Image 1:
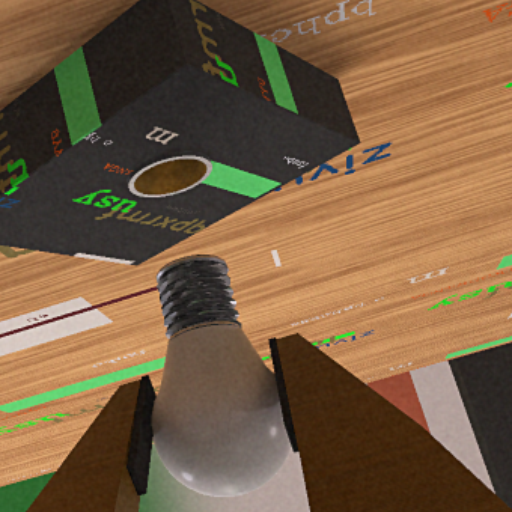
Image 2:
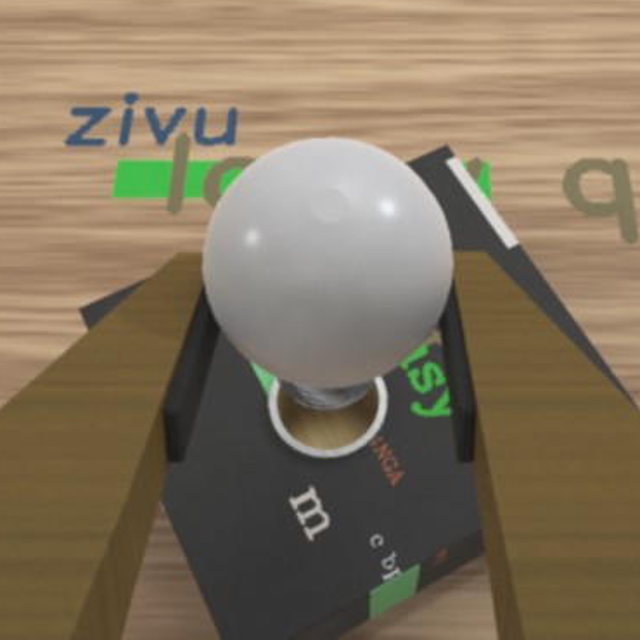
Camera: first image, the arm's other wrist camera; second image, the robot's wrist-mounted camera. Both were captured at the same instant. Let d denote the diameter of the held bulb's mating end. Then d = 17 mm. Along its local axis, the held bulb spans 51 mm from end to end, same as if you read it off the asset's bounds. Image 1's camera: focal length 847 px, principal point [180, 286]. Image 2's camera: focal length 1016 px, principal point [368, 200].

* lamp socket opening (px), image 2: [328, 399]

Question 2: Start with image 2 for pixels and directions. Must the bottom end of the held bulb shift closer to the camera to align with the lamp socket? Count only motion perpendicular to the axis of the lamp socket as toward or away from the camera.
no

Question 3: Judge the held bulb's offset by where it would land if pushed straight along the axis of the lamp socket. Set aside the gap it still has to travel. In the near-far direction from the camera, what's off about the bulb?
It's too near the camera.
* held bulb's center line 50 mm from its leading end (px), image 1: [236, 490]
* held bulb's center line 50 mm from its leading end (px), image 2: [329, 208]
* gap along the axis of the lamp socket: 24.9 mm
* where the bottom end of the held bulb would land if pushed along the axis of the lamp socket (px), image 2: [331, 419]

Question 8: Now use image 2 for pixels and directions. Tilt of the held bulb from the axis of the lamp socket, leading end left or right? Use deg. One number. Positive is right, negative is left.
-1.9
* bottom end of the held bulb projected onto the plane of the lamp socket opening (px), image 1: [164, 172]

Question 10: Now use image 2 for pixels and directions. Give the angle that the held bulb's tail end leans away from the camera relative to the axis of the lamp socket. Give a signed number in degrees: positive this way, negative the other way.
-6.0
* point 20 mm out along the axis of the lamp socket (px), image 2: [323, 350]
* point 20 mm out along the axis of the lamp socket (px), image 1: [191, 253]
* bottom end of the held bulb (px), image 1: [191, 269]
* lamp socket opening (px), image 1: [170, 177]
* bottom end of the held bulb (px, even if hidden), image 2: [326, 358]

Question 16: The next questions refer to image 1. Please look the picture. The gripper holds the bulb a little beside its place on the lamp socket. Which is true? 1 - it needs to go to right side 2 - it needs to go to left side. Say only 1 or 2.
1

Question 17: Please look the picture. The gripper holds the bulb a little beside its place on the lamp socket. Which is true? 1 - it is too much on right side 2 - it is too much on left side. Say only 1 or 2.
2
